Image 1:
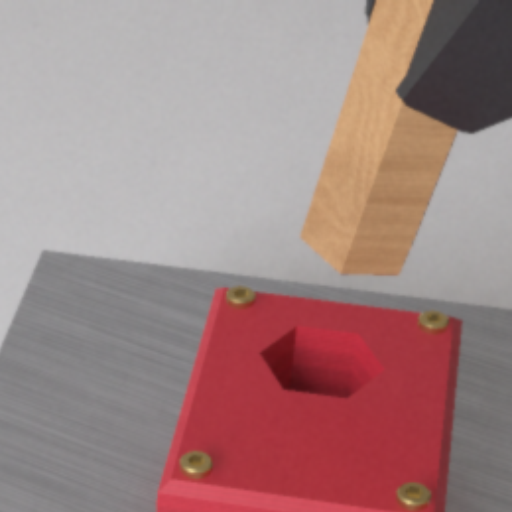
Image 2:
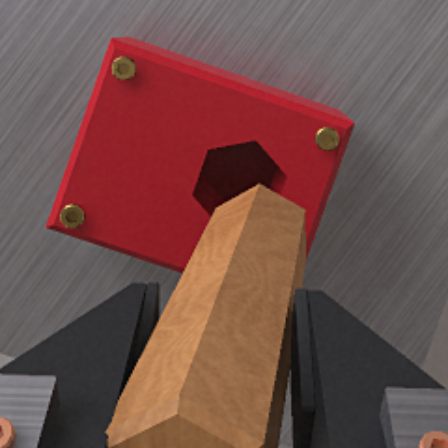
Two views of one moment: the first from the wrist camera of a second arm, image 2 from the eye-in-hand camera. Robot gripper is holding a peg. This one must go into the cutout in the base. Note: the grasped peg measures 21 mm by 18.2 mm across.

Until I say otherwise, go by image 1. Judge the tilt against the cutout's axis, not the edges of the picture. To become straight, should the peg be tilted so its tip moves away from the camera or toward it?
It should be tilted so its tip moves toward the camera.
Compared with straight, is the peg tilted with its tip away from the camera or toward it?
It's tilted with its tip away from the camera.
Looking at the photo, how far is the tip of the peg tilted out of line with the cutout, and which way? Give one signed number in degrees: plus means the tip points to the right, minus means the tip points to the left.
-9.4°
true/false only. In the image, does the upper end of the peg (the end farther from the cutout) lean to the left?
false
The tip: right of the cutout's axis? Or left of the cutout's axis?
right
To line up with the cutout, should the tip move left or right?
left
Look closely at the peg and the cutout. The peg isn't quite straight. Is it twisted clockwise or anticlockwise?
anticlockwise
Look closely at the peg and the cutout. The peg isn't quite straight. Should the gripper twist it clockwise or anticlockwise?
clockwise
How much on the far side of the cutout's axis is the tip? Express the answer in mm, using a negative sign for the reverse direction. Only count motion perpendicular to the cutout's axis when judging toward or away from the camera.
5.7
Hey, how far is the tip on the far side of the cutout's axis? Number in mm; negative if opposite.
5.7
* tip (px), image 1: [355, 243]
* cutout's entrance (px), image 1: [321, 361]
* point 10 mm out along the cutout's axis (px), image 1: [327, 315]
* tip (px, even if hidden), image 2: [261, 231]
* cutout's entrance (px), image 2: [239, 186]
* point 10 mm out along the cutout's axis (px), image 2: [239, 195]
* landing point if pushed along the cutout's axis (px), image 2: [259, 205]
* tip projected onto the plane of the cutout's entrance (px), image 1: [341, 344]
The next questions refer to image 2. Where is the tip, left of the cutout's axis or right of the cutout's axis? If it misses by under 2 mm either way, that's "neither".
right
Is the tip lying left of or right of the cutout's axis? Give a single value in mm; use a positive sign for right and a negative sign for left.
4.5
